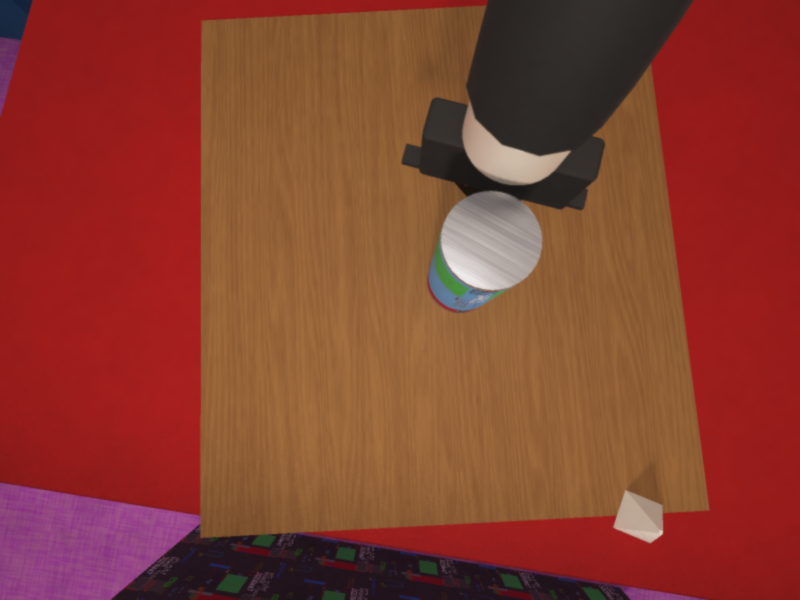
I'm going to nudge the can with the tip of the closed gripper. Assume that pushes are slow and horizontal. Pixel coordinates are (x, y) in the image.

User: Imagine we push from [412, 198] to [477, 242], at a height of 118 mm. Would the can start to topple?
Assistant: Yes.
